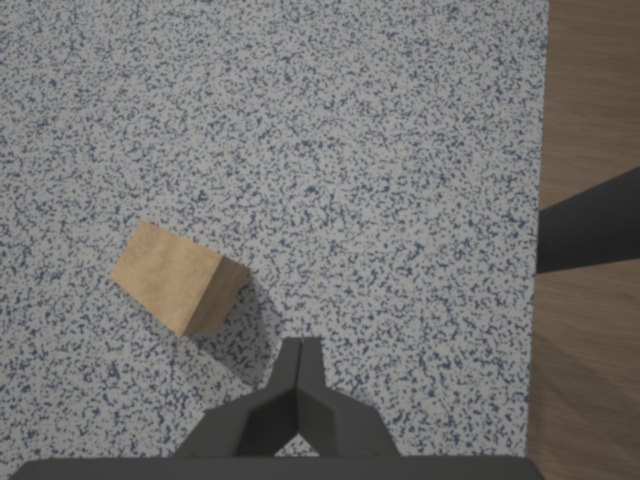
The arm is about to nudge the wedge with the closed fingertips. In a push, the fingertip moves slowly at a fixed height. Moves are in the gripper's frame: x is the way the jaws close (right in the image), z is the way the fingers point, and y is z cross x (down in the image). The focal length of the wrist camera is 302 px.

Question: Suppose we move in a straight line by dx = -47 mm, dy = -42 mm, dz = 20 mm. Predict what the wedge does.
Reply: It slides, and turns counterclockwise by about 30° (seen from above).

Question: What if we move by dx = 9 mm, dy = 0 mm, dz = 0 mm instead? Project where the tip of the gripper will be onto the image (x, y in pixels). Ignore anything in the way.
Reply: (325, 358)

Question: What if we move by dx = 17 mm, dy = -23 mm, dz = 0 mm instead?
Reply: (348, 302)

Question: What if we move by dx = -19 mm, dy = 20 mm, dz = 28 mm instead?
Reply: (269, 359)

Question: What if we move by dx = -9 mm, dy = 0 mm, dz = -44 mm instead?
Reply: (253, 469)

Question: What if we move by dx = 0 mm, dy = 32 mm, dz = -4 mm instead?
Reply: (305, 437)

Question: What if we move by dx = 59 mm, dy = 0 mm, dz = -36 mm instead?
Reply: (518, 439)
